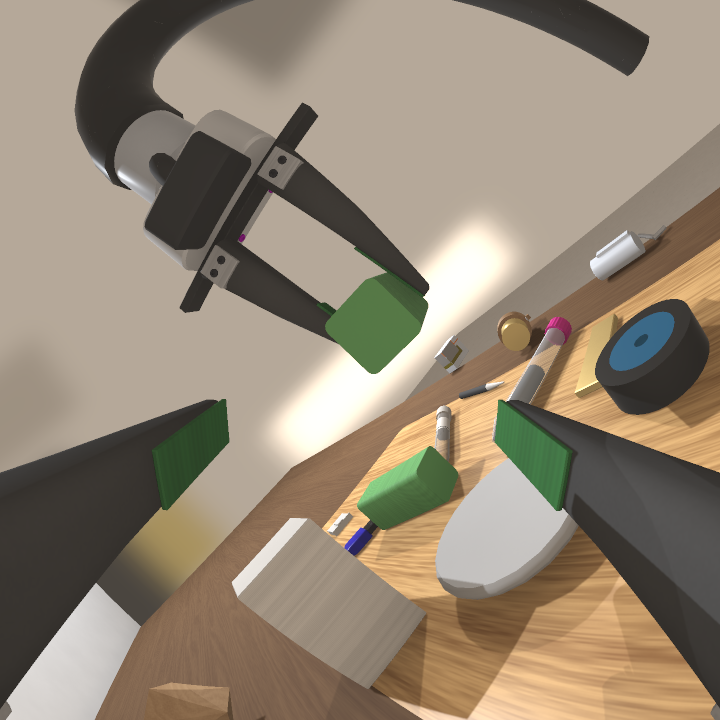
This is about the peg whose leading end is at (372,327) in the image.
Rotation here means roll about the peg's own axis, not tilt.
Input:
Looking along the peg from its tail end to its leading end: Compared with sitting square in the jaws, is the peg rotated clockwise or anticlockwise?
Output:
Anticlockwise
